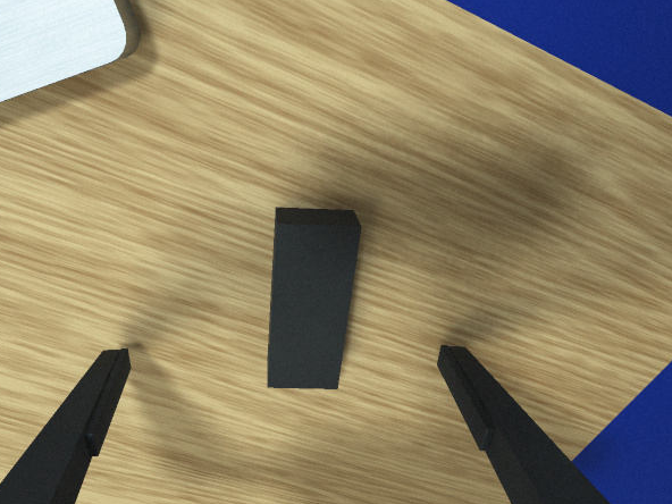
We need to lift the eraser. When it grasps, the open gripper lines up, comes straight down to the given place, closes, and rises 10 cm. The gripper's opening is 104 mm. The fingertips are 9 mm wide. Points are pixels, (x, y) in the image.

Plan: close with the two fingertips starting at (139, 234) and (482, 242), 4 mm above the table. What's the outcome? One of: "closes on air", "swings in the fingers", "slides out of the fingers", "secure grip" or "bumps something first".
secure grip
